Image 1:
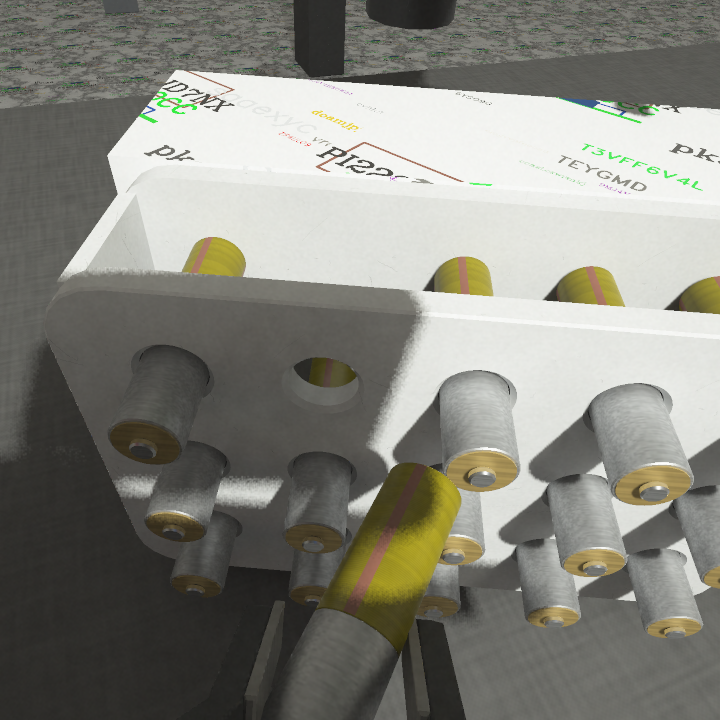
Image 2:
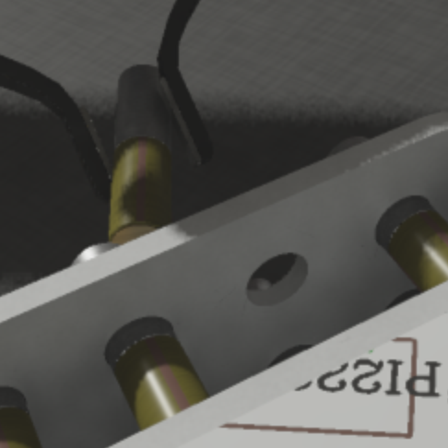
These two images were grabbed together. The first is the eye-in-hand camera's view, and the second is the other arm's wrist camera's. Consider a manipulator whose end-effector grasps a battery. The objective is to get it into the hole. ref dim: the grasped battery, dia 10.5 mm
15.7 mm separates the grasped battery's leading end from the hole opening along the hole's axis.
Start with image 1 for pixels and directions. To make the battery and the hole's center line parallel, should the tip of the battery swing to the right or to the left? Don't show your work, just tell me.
Left
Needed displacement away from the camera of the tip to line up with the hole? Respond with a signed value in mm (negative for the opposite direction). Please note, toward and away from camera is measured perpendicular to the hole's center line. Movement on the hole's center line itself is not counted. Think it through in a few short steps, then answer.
Image 1: tip at [425, 487], hole at [322, 386]
Image 2: tip at [140, 245], hole at [264, 260]
Let g be the gap along the axis, d the offset away from image 1's camera, and s the offset to the right in image 1
s ≈ 15.7 mm
In image 1 it looks 11.6 mm out along the axis: 0.74 g + 0.66 d - 0.08 s = 11.6
In image 2 it looks 14.1 mm out along the axis: 0.77 g - 0.61 d + 0.2 s = 14.1
Solving: g = 15.7 mm, d = 1.9 mm
So: -1.9
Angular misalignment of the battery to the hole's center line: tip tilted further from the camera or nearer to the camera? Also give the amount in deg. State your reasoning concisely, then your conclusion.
If it were straight, the battery would be seen about 57° from end-on
It's seen about 56° from end-on
Its back end leans 57 - 56 = 1° nearer to the camera, so its tip points further from the camera
So: 1° further
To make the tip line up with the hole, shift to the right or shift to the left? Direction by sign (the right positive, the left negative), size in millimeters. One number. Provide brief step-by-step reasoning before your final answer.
Tip at [425, 487], hole at [322, 386]
Gap along the axis ≈ 15.7 mm
Pushed straight in, it lands at [423, 400]
Its miss has a component of 101.5 px to the right
Scale that way ≈ 6.48 px/mm
Offset = 101.5 / 6.48 = 15.7 mm
So: -15.7
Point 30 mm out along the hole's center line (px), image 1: [295, 574]
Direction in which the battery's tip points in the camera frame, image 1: [0.44, -0.62, 0.65]
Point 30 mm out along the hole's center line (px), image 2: [191, 156]
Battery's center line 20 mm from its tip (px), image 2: [142, 164]
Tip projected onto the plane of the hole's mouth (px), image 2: [175, 306]
